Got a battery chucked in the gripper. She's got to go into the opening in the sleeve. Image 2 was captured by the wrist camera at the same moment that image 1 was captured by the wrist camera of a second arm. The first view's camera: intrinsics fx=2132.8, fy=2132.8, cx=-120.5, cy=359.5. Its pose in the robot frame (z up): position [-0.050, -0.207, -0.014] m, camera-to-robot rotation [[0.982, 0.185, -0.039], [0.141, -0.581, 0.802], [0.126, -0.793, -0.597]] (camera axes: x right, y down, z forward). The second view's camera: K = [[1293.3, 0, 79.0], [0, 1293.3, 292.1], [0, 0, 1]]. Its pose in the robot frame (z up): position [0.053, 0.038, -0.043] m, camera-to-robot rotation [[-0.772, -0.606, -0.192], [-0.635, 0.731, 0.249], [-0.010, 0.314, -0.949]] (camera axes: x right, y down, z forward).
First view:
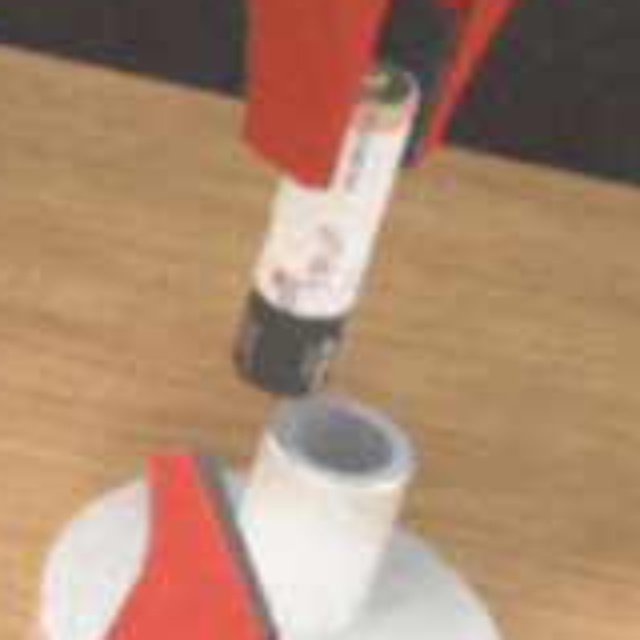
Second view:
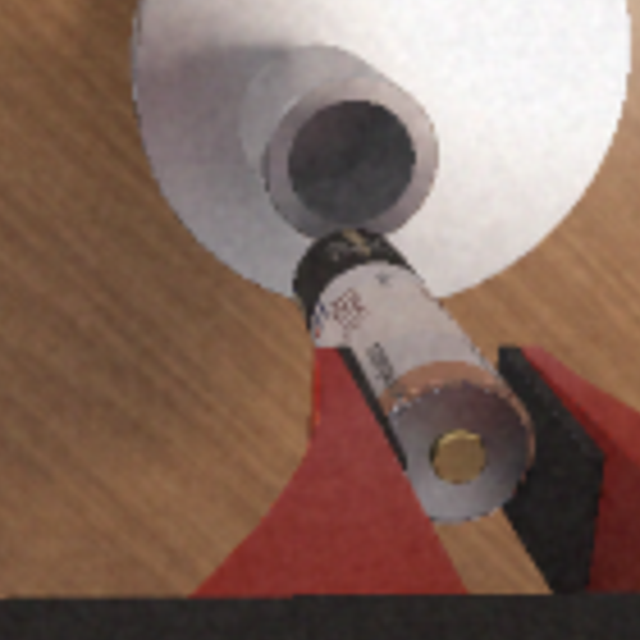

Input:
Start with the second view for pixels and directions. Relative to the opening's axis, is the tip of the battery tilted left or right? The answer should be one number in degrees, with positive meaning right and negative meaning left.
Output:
0.0
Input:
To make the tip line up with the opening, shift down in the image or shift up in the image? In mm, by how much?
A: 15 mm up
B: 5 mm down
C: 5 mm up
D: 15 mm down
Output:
A
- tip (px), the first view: (278, 370)
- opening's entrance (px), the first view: (340, 440)
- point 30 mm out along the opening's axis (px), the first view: (396, 272)
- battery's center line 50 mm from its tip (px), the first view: (367, 79)
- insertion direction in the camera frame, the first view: [-0.13, 0.79, 0.60]
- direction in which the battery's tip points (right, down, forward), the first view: [-0.13, 0.79, 0.60]
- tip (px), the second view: (349, 282)
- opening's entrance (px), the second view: (351, 162)
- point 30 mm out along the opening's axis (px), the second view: (407, 227)
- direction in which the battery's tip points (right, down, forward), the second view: [0.01, -0.31, 0.95]
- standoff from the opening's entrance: 2 mm
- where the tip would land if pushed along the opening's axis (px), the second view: (346, 277)
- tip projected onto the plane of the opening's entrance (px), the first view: (274, 382)
